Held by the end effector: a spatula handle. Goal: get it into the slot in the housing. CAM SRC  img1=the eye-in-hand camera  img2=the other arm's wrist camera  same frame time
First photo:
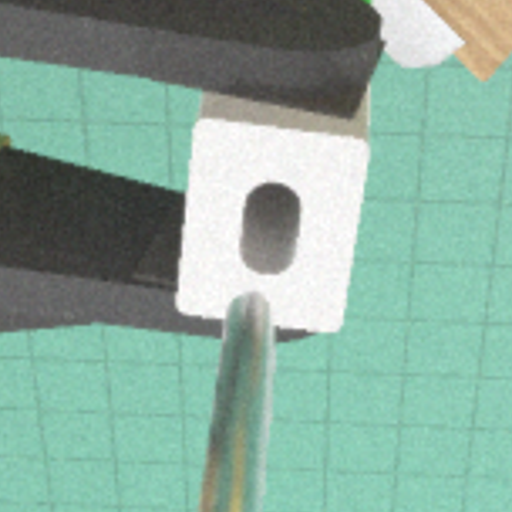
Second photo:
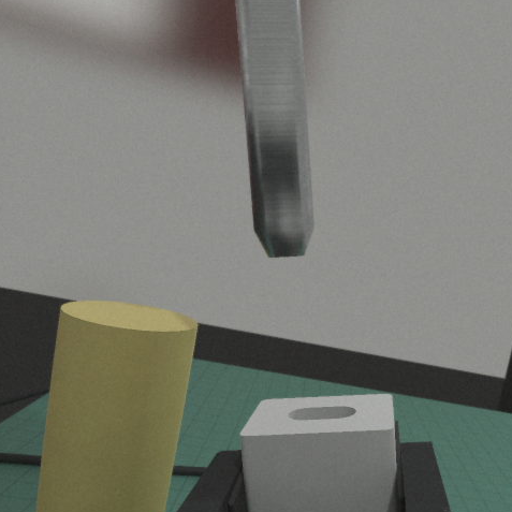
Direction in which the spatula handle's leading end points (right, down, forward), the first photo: [0.05, -0.56, 0.83]

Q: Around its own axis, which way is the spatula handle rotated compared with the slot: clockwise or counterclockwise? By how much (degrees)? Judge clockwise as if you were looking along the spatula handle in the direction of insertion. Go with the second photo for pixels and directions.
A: 9.8° counterclockwise

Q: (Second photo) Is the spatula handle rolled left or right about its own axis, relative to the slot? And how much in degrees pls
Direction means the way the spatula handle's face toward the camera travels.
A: 9.8° right
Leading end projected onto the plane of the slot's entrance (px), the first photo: (268, 195)
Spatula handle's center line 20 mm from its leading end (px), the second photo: (276, 113)
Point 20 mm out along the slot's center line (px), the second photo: (313, 282)
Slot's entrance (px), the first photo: (270, 229)
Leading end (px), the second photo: (286, 256)
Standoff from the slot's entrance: 24.1 mm
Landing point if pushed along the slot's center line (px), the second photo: (297, 415)
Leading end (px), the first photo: (253, 315)

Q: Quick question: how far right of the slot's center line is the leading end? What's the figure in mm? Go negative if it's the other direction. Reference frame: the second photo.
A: -3.7

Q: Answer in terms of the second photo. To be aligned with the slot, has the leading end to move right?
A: Yes
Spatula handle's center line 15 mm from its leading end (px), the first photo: (243, 406)
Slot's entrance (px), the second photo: (322, 412)
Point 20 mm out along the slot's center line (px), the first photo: (259, 329)

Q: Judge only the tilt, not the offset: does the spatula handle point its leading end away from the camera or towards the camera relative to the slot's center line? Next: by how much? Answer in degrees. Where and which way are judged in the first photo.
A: 0.0°
